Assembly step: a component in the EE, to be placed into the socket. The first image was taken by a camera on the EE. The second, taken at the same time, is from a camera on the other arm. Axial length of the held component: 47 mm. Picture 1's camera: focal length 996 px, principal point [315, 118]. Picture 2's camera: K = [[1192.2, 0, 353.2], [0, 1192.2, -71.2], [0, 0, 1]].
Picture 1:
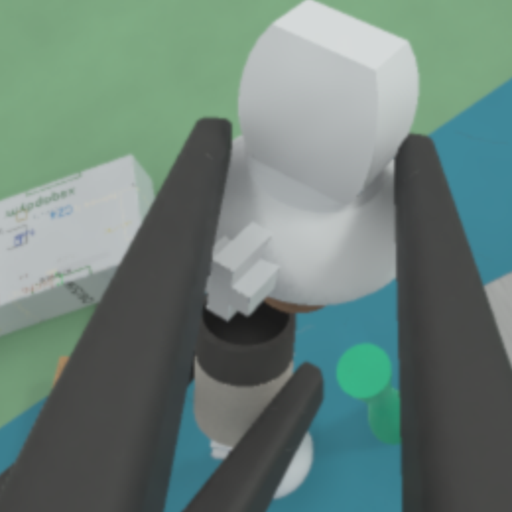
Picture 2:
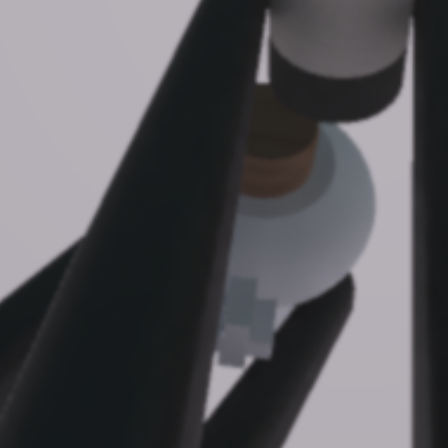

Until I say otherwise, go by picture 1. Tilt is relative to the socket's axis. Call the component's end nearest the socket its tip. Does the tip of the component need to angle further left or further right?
Further right
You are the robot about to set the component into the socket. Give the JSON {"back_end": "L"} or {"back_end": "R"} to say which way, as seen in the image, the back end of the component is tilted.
{"back_end": "R"}
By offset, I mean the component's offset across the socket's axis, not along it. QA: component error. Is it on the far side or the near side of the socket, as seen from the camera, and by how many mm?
Near side, 3.5 mm
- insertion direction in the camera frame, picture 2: [0.06, -0.77, -0.64]
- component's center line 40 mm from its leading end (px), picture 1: [332, 78]
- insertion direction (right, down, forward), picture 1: [-0.07, 0.84, 0.54]
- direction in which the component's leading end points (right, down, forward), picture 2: [0.16, -0.77, -0.62]
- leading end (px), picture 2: [267, 119]
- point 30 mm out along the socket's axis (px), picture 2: [324, 219]
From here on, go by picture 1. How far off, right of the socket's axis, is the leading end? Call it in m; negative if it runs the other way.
+0.0078
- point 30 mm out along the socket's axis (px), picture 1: [251, 170]
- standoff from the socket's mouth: 0.0109 m
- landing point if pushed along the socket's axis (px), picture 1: [291, 330]
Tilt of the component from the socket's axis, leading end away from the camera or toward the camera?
away
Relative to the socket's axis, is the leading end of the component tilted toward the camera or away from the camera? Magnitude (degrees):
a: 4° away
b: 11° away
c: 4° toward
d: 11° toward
a
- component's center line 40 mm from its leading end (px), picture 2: [238, 293]
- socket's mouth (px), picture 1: [246, 313]
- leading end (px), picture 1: [295, 281]
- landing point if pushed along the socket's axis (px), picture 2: [269, 62]
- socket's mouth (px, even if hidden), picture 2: [335, 73]
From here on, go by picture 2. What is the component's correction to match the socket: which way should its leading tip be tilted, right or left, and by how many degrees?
Left, 5 degrees
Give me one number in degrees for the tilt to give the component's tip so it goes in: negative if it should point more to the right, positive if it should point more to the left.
+5°
